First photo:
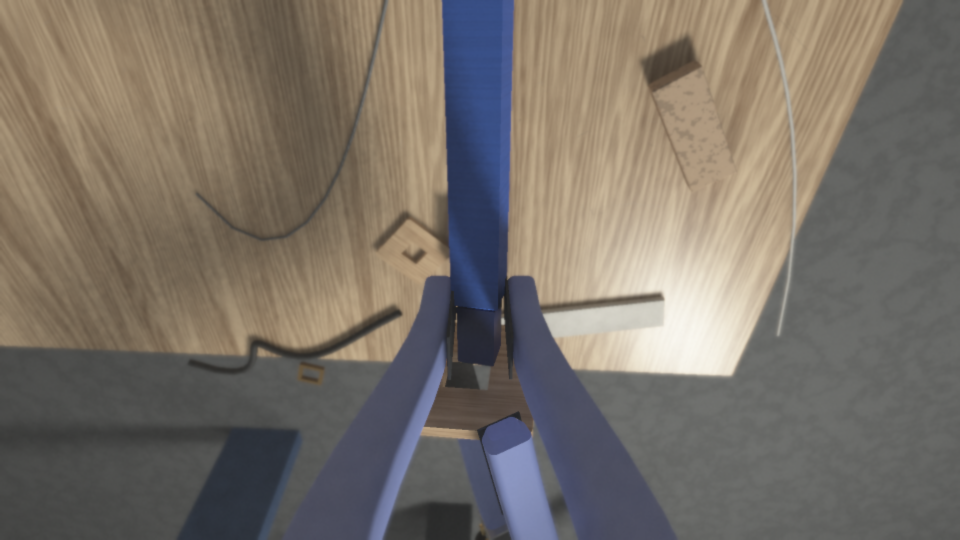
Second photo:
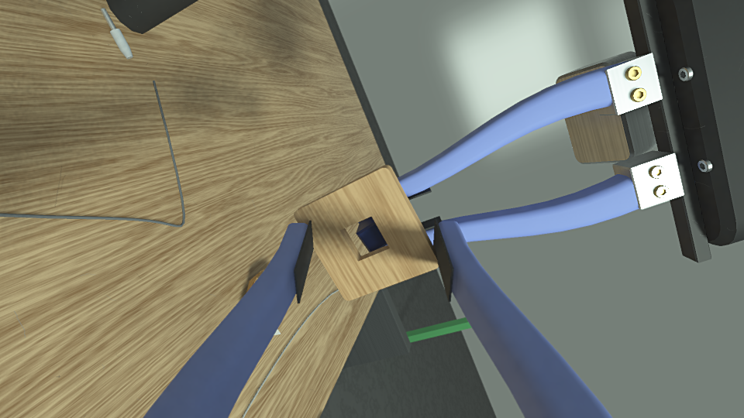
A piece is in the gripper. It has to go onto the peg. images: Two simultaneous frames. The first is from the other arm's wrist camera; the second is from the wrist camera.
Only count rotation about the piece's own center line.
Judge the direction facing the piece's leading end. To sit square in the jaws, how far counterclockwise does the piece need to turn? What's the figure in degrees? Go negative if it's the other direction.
+28.8

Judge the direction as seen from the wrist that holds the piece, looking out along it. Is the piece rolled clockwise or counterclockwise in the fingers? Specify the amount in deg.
28.8 degrees counterclockwise

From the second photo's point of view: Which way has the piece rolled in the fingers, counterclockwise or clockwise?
Counterclockwise

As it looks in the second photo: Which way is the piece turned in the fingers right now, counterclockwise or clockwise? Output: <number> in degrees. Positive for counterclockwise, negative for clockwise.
+28.8
